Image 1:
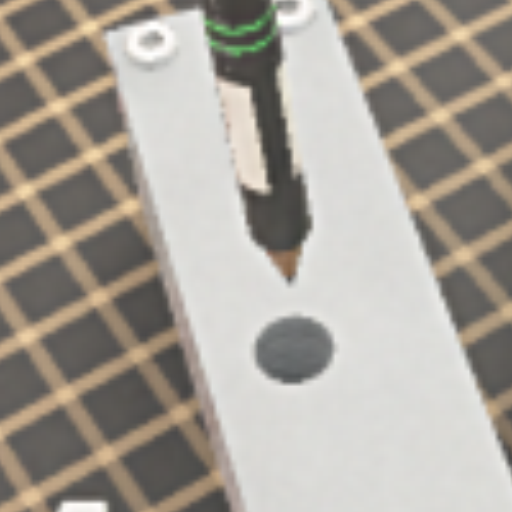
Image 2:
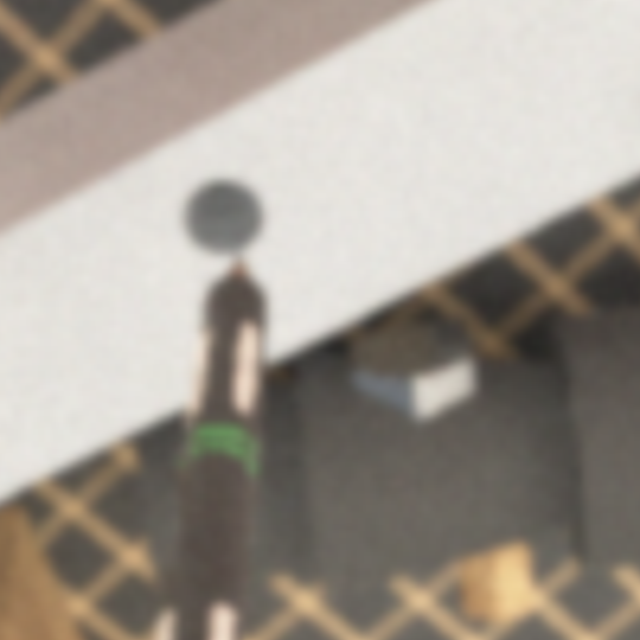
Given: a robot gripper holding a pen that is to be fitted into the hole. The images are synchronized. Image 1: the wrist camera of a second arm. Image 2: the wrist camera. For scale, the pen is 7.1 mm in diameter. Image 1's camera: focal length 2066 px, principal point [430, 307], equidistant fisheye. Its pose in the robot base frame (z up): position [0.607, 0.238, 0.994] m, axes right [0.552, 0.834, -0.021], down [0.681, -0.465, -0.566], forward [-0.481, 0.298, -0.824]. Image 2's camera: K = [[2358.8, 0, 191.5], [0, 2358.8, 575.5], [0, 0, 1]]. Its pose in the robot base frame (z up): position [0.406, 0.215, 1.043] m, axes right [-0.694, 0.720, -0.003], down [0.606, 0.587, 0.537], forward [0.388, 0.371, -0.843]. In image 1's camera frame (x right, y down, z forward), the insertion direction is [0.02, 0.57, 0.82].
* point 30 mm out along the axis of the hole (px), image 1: [272, 194]
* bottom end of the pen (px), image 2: [240, 258]
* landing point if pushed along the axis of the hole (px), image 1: [298, 336]
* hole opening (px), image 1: [294, 349]
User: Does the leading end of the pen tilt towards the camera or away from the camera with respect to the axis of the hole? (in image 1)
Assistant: away
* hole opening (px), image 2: [223, 218]
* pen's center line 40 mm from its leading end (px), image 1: [249, 66]
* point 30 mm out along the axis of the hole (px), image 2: [225, 335]
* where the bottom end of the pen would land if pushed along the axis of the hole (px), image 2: [239, 218]
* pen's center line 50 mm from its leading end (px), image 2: [218, 478]
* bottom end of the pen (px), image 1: [290, 282]
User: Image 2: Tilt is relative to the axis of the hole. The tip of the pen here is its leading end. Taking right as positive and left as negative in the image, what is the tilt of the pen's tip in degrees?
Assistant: 3°
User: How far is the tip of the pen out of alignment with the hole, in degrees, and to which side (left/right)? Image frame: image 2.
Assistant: 3 degrees, right
